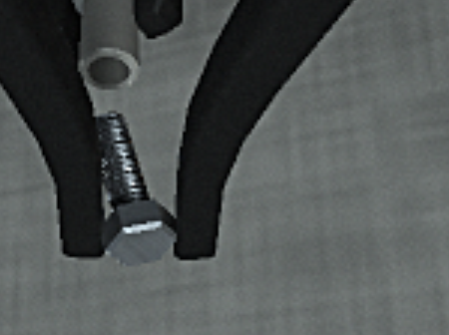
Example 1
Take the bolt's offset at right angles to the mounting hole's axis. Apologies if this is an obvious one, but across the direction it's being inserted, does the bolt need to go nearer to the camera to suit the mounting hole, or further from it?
nearer
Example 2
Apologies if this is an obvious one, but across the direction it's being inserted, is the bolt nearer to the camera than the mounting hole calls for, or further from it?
further
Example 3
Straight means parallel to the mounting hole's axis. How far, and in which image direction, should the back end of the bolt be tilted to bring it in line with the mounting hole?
14.0° to the left
